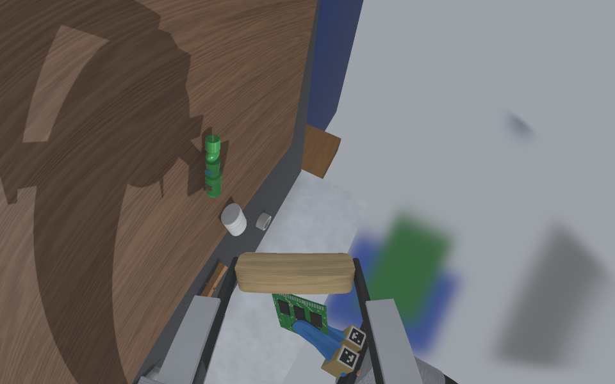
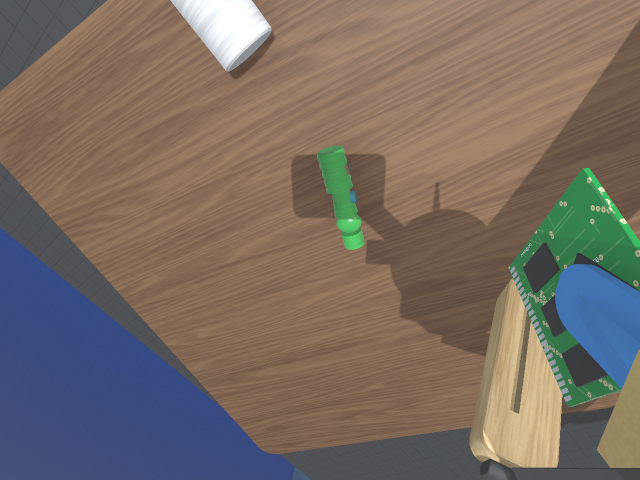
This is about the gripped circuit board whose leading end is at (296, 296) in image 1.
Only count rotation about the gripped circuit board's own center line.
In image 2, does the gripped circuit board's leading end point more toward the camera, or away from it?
Away
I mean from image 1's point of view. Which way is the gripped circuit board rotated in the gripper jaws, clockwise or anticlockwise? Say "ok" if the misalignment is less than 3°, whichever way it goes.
Clockwise
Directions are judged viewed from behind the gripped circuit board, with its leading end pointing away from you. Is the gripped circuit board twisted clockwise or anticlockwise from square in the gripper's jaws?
Anticlockwise
